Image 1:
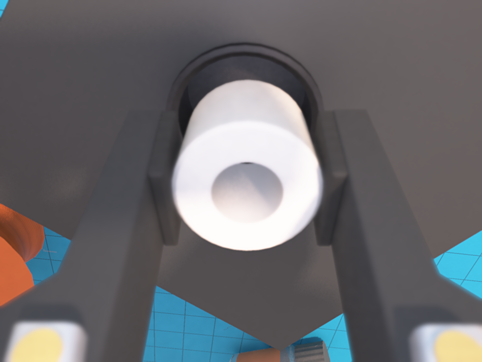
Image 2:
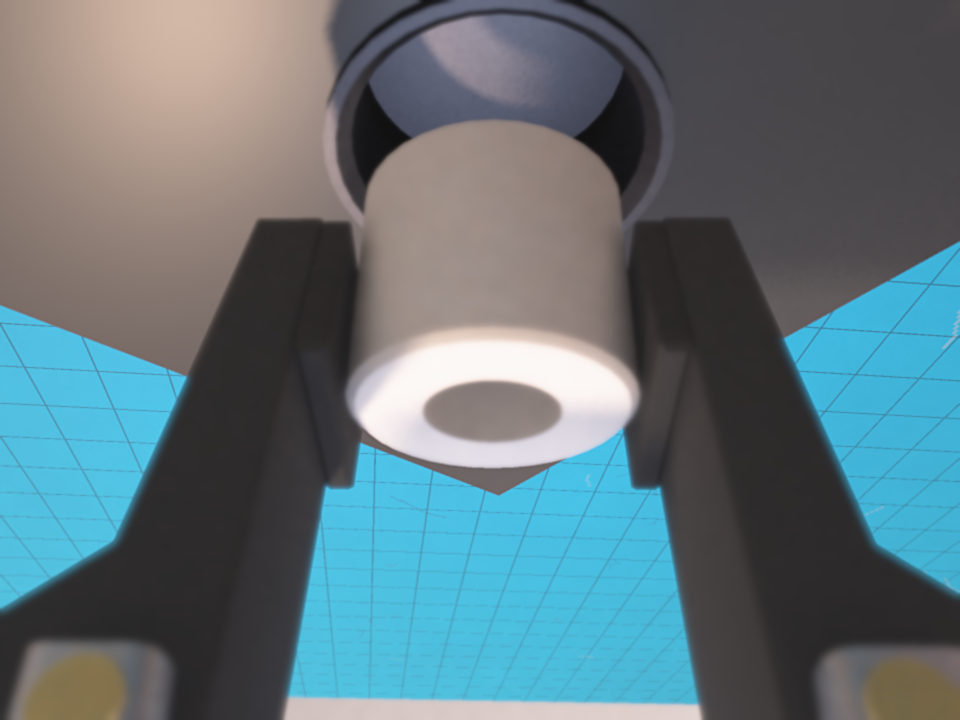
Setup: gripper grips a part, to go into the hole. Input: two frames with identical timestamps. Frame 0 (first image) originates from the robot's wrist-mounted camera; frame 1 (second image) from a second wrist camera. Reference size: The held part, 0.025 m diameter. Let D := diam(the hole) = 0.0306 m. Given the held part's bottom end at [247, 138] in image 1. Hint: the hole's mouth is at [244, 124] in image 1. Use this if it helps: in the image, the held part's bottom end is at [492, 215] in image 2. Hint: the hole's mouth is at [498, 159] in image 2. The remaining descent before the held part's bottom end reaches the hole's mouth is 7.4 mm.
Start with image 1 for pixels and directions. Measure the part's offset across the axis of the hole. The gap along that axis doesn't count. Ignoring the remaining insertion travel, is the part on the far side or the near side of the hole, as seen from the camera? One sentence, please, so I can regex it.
It is on the near side.
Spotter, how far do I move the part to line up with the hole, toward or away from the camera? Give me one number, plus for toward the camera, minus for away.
-1 mm
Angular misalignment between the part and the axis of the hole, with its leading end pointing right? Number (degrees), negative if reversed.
-1
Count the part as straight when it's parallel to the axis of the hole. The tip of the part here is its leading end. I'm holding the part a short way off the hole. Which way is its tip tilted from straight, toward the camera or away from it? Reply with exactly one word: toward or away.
away
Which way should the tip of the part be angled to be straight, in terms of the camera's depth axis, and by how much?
Toward the camera, 6°
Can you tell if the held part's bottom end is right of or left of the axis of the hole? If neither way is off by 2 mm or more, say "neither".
neither
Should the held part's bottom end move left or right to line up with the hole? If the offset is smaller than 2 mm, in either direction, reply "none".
none
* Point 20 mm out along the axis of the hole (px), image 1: [241, 176]
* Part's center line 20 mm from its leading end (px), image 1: [247, 187]
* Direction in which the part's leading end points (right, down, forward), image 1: [0.01, -0.50, 0.86]
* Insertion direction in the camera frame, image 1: [0.03, -0.59, 0.80]
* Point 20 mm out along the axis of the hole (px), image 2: [504, 307]
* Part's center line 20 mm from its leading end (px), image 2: [492, 393]
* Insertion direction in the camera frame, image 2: [-0.01, -0.80, 0.59]
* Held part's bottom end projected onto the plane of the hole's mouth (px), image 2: [491, 165]
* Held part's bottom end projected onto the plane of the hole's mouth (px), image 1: [247, 121]
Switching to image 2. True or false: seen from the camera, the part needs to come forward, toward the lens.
True
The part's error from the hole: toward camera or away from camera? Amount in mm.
Away from camera, 1 mm.
